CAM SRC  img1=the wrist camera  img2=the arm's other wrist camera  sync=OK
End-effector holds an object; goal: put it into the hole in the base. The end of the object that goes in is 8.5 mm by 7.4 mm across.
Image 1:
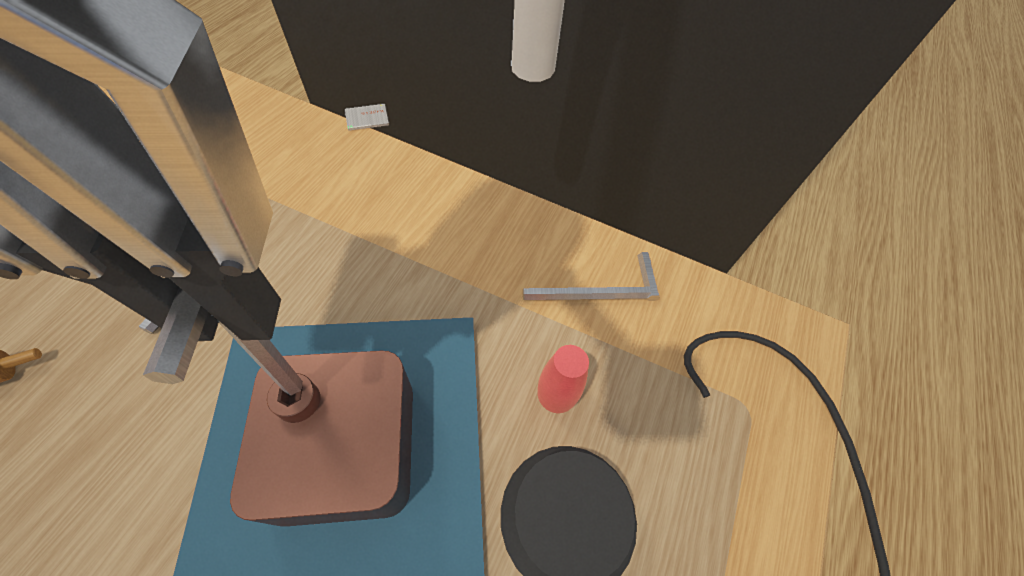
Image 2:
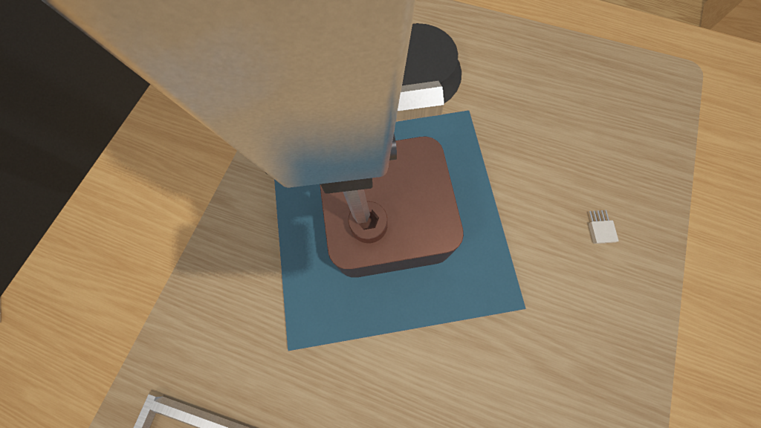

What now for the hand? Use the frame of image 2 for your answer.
Swing the object's top 2° to the near side, pivoting on its tip. Twist it 2° counterclockwise, as seen from its top. Shift the object 2.6 mm right and 1.8 mm to the near side. Then push it straight in.

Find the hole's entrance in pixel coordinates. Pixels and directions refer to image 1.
(290, 394)

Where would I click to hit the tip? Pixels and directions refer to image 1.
(293, 386)

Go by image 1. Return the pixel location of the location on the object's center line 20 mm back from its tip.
(277, 368)

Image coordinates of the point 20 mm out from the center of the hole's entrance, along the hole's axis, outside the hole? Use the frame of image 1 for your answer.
(271, 378)

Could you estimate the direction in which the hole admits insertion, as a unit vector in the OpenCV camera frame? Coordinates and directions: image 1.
[-0.05, 0.51, 0.86]

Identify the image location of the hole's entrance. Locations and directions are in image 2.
(367, 219)

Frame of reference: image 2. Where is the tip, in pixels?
(361, 216)

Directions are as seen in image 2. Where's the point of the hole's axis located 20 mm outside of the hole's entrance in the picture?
(365, 206)

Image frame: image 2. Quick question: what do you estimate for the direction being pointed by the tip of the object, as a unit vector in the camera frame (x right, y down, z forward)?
[0.05, 0.33, 0.94]

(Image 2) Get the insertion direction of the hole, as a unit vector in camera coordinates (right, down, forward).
[0.02, 0.30, 0.95]

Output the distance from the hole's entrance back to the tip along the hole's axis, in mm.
1.7

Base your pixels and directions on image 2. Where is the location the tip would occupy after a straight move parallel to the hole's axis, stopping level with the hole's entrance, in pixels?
(361, 217)

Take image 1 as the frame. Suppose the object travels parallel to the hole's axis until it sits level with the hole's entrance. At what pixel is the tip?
(294, 387)

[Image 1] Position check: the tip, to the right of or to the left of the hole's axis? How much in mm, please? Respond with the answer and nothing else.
1.4 mm right

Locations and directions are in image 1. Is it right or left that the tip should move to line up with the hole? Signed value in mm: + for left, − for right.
1.4

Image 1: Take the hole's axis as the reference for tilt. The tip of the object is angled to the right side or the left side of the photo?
It is angled to the left side.

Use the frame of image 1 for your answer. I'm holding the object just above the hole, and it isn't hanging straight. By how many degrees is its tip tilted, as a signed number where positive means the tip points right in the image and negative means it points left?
-2°
